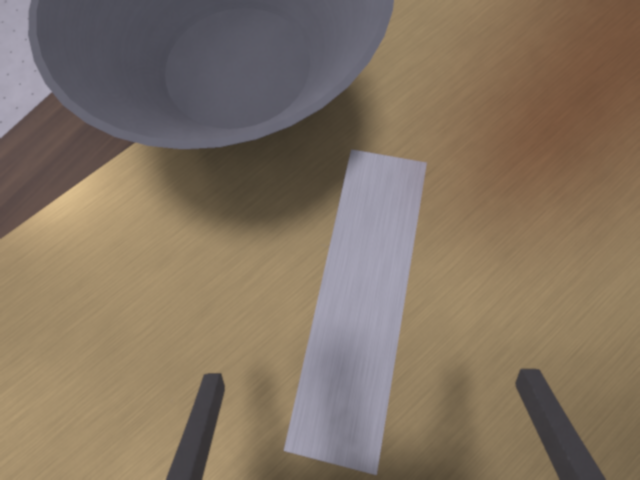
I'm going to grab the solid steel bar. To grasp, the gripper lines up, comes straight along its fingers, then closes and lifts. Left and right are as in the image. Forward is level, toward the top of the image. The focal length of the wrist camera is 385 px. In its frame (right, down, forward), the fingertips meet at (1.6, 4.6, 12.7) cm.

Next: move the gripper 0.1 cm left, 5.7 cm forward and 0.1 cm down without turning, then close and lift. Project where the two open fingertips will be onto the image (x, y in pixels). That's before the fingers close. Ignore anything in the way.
(233, 221) and (490, 213)

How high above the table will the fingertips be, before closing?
3.6 cm

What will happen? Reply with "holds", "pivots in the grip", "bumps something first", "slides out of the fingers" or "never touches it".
never touches it

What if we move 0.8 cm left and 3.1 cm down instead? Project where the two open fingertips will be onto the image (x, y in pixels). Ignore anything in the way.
(226, 375) and (463, 372)

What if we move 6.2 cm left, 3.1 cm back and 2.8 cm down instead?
(79, 459) and (329, 458)

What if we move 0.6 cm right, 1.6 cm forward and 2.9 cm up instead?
(220, 325) and (581, 318)
